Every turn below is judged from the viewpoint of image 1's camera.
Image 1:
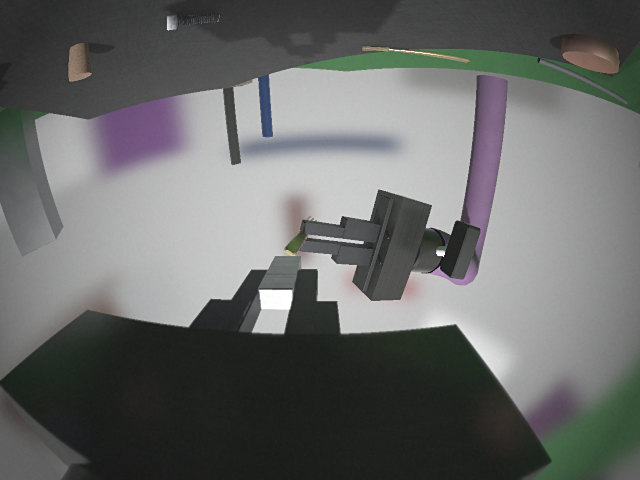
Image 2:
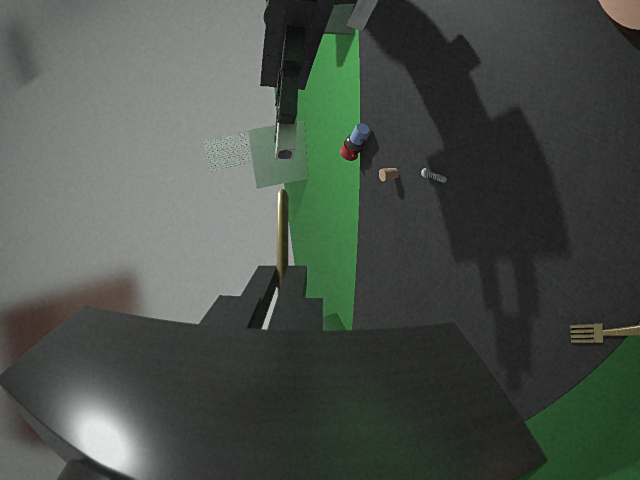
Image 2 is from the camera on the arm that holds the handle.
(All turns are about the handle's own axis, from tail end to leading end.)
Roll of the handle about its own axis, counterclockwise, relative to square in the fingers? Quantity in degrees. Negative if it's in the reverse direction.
-19
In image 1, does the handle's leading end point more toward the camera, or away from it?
Toward
